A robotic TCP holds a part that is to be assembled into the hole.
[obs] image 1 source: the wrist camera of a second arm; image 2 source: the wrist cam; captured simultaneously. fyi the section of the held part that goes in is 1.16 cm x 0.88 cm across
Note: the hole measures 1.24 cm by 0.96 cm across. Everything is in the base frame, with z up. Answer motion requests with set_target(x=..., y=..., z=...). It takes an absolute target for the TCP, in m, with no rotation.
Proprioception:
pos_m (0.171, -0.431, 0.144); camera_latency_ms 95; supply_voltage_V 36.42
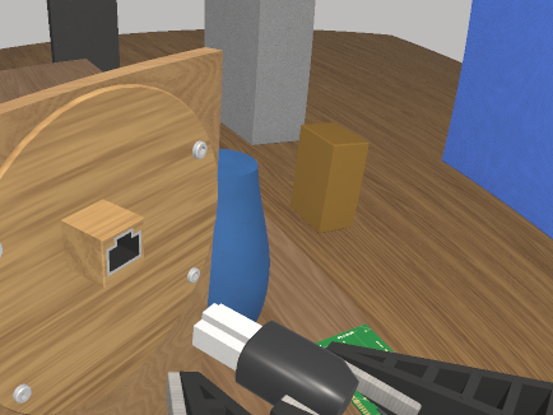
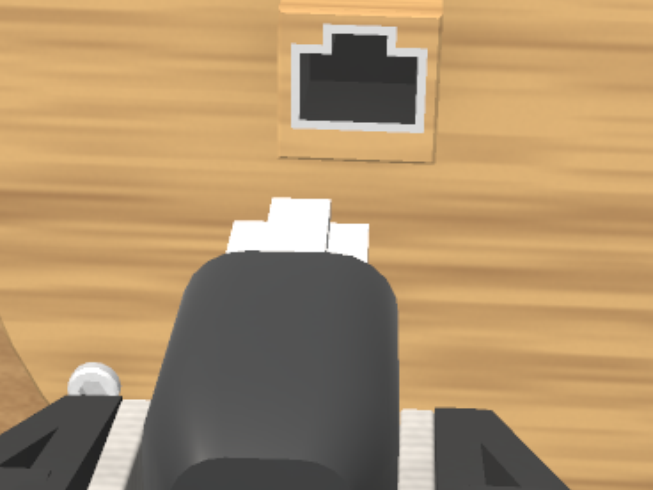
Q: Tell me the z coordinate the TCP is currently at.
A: 0.144 m

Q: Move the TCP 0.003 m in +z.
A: set_target(x=0.171, y=-0.431, z=0.147)

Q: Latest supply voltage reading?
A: 36.42 V
